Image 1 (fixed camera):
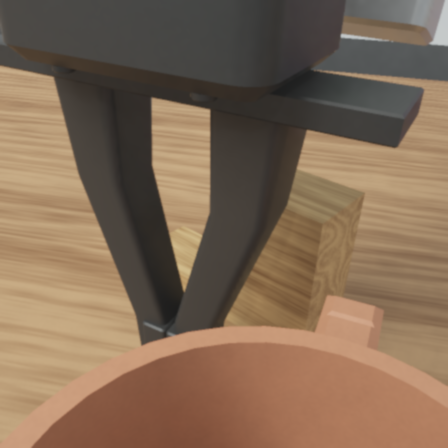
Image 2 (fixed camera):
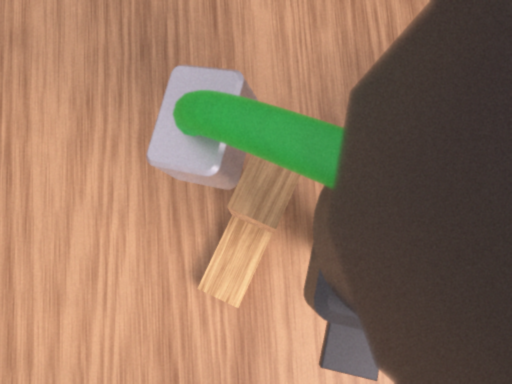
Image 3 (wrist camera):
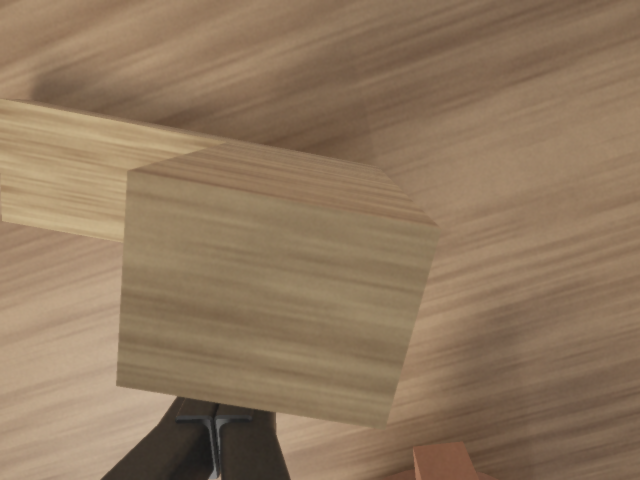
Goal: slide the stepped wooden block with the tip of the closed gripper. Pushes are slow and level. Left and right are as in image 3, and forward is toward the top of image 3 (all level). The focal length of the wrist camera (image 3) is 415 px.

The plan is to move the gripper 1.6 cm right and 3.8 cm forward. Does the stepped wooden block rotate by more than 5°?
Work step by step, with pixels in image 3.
The push goes from [233, 397] to [292, 255].
In image 3, it goes mostly up.
The center of mass is at [249, 226]. Projected to the push's height, it's at [258, 214].
The push's line passes right of the center of mass.
Pushing up, right of the center of mass, turns it counterclockwise.
Answer: Yes.

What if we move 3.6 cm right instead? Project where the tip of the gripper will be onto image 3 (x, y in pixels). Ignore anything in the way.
[376, 398]

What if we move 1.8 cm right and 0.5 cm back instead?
[306, 413]

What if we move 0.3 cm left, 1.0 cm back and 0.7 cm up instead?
[215, 450]
